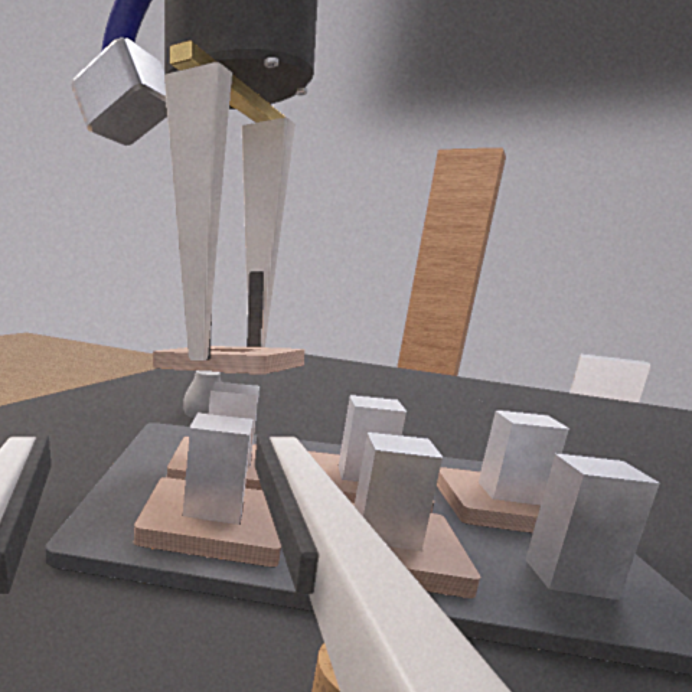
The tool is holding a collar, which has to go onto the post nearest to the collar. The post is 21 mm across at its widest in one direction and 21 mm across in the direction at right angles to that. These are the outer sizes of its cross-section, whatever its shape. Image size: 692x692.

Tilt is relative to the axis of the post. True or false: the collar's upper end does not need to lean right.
false
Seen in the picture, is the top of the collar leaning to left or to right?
left
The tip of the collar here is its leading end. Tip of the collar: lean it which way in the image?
Left
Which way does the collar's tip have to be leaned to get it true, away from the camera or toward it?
Away
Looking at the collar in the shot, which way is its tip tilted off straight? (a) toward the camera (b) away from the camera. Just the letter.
a
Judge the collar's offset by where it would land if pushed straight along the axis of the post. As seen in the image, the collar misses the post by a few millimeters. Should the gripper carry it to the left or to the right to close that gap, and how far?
To the right, 3.5 mm
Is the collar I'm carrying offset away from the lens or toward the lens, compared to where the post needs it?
It's offset toward the lens.
